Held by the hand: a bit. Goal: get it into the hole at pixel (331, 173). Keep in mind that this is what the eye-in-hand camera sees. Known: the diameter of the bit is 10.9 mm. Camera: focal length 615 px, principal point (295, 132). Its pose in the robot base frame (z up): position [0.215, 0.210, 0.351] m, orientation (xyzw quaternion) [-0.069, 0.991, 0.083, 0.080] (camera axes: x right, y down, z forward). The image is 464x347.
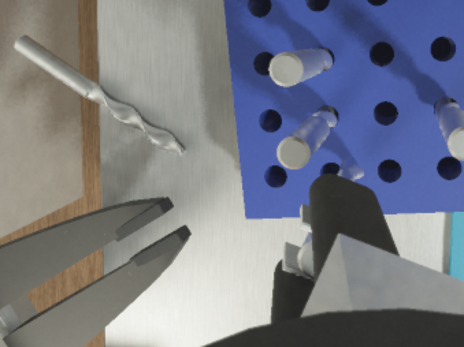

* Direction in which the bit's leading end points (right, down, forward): [0.17, -0.15, 0.97]
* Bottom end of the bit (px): (353, 166)
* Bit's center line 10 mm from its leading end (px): (351, 171)
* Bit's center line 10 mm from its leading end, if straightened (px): (351, 171)
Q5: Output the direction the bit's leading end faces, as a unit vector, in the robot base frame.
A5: [0.00, 0.00, -1.00]
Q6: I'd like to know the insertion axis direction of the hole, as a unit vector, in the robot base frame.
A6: [0.00, 0.00, -1.00]
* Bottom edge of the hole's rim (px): (331, 185)
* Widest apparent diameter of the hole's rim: 24 px
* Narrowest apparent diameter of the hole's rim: 23 px
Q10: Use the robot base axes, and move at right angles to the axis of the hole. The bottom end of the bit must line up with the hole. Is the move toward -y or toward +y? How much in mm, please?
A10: +y, 6.4 mm
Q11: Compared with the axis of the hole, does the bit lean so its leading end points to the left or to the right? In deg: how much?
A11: 0°
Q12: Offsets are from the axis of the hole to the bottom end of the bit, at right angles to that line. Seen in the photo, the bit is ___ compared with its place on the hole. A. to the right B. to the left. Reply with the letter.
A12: A
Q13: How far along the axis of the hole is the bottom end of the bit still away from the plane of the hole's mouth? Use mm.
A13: Unclear from nearly end-on: about 2 to 32 mm. A side view would settle it.
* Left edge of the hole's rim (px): (319, 173)
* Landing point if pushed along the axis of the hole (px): (354, 164)
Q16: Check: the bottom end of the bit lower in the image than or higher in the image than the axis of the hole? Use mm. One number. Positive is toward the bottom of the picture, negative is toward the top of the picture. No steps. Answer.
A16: -5.1
